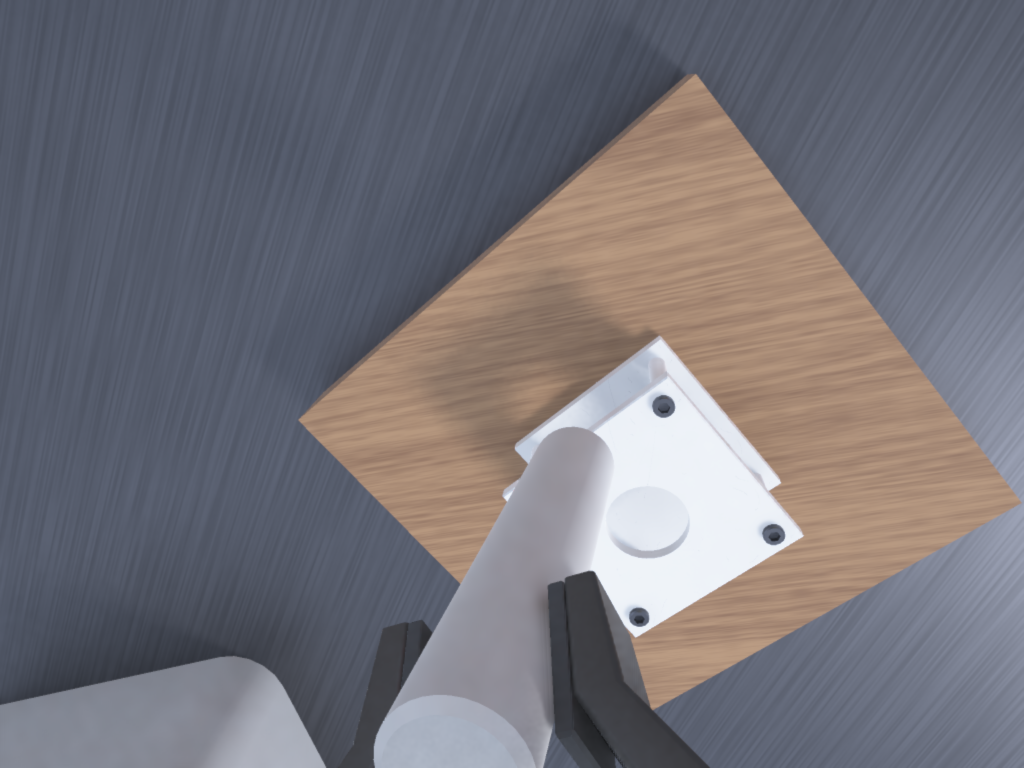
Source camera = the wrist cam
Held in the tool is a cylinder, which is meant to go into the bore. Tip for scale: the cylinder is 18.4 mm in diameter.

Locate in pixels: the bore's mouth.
x=647, y=523

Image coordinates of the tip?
x=574, y=463

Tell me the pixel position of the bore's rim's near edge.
x=647, y=486

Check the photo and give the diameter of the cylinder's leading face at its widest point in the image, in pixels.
68

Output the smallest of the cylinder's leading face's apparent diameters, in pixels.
63

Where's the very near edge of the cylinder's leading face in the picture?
x=574, y=430

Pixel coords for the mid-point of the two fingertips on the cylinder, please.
x=506, y=633

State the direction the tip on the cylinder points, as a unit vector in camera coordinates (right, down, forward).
[0.21, -0.23, 0.95]

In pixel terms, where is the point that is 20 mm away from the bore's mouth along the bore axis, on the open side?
x=651, y=566

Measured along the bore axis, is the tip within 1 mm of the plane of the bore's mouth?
No

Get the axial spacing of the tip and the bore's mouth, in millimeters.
20.4

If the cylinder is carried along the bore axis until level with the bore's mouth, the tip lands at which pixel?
x=578, y=427

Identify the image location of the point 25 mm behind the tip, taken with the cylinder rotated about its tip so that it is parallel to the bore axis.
x=569, y=519

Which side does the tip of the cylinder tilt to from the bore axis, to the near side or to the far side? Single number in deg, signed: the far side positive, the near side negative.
8

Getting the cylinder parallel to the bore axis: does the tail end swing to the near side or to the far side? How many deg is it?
8° to the far side

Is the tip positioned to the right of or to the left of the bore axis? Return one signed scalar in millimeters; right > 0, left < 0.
-17.6

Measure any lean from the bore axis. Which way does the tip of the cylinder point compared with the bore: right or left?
Right

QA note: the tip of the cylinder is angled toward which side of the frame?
Right

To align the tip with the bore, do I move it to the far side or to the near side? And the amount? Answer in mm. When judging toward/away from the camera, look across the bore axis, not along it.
27.8 mm to the far side

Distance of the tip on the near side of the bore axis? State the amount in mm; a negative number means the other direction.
27.8

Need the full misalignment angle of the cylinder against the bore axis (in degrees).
9
